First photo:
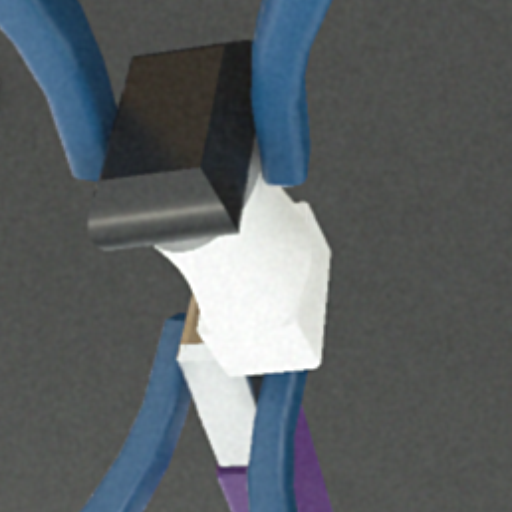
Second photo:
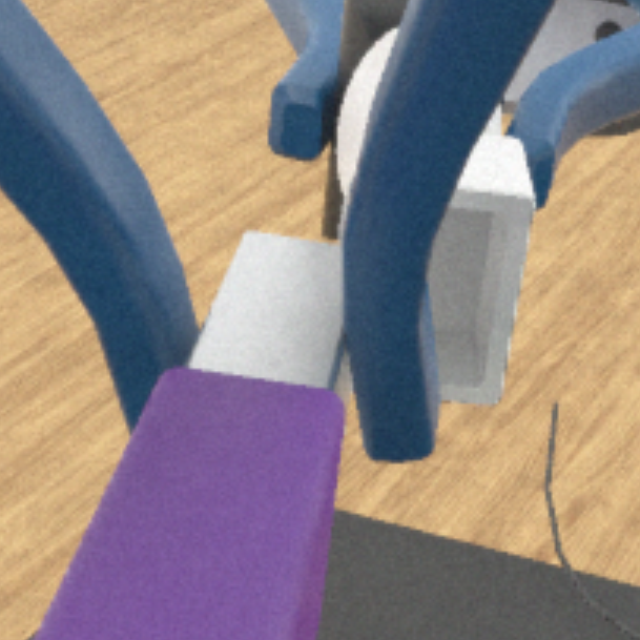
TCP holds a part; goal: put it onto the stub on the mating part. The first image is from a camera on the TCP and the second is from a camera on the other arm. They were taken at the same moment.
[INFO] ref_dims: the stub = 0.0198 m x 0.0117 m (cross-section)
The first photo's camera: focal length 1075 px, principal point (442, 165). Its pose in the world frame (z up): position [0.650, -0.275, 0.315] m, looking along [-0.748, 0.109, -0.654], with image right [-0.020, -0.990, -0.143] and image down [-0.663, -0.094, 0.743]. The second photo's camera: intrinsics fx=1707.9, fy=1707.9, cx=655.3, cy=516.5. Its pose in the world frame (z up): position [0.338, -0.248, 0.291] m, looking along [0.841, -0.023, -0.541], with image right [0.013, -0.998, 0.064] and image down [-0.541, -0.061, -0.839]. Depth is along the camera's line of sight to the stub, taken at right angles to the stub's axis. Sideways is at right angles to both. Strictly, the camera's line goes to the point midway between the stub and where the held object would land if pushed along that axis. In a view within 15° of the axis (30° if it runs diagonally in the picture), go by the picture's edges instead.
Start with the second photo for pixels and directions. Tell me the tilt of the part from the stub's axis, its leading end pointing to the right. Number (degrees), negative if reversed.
7
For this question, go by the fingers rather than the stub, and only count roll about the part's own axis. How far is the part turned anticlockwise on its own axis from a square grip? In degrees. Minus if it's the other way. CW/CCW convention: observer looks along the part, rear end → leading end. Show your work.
Across its leading end, its midline runs from (354, 288) to (518, 306)
Square in the fingers, that would run from (354, 289) to (518, 305)
So it's rolled about 0°
Answer: 0
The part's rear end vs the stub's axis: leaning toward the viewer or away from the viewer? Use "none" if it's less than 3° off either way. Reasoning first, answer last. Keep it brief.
Leading end at (437, 297)
10 mm back along its center line: (432, 252)
If it were straight, that would be at (441, 264)
The difference has a component of 9.9 px toward the viewer
At about 9.02 px/mm, that's 9.9 / 9.02 = 1.1 mm
Its rear end leans asin(1.1 / 10) = 6° that way, so its leading end points away from the viewer
Answer: toward
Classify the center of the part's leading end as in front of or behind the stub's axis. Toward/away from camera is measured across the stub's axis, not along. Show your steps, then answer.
The second photo: leading end at (437, 297), stub at (298, 328)
The first photo: leading end at (280, 310), stub at (216, 308)
Let g be the gap along the axis, d the offset away from the second photo's camera, and s the offset to the right in the second photo
s ≈ 12.6 mm
In the second photo it looks 7.3 mm out along the axis: 0.39 g - 0.92 d + 0.09 s = 7.3
In the first photo it looks -4.1 mm out along the axis: 0.68 g + 0.69 d - 0.24 s = -4.1
Solving: g = 3.6 mm, d = -5.2 mm
Answer: in front
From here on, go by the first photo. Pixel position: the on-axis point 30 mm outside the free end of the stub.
(174, 188)
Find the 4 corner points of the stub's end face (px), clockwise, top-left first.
(198, 272), (250, 270), (235, 347), (179, 349)
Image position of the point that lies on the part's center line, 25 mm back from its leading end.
(231, 224)
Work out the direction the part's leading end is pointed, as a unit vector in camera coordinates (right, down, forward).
[0.20, 0.63, 0.75]
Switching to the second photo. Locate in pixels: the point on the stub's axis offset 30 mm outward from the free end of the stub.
(329, 231)
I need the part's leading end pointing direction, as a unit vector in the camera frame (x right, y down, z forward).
[0.16, 0.58, -0.80]
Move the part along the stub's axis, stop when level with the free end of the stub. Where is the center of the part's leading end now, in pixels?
(435, 310)
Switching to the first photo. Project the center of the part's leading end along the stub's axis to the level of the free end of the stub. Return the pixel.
(284, 323)
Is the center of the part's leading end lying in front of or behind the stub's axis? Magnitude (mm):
8.6 mm in front
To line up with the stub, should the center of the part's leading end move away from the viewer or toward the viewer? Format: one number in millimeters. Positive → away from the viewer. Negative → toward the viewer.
8.6
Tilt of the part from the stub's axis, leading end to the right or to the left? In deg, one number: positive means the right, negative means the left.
9
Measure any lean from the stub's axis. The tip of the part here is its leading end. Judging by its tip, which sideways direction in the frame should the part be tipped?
Left
